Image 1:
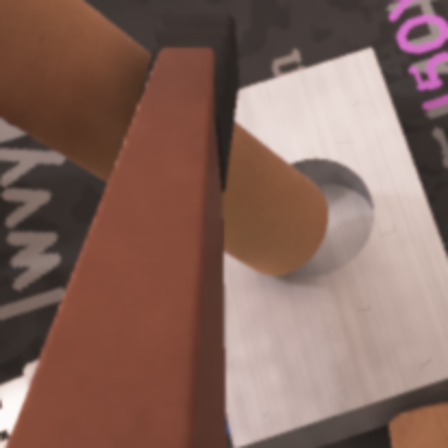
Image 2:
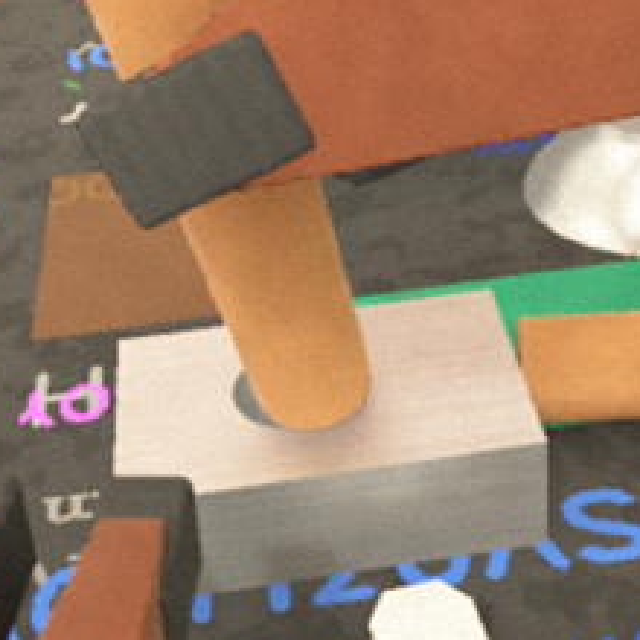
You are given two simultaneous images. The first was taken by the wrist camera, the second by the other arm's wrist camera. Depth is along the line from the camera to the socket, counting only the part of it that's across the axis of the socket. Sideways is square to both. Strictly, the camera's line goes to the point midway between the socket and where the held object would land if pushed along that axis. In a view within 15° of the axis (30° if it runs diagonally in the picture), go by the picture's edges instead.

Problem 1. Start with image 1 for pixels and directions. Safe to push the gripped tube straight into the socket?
Not yet. Tilt the gripped tube's top 17 degrees right and 10 degrees closer to the camera, pivoting on its tip. Move the gripped tube 5.2 mm right. Then guide it straight in.
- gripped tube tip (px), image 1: (282, 225)
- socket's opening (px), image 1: (312, 215)
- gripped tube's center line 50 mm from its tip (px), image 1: (92, 93)
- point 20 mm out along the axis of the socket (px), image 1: (293, 169)
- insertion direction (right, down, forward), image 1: [0.12, 0.49, 0.87]
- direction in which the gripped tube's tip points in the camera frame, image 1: [0.44, 0.46, 0.77]
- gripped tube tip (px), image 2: (313, 379)
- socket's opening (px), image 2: (301, 385)
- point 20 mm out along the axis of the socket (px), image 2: (284, 269)
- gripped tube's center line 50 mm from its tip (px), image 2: (222, 122)
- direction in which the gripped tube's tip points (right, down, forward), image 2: [0.14, 0.47, 0.87]
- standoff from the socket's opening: 4.4 mm
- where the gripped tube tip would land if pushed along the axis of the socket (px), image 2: (316, 403)
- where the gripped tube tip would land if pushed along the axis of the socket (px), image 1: (286, 234)
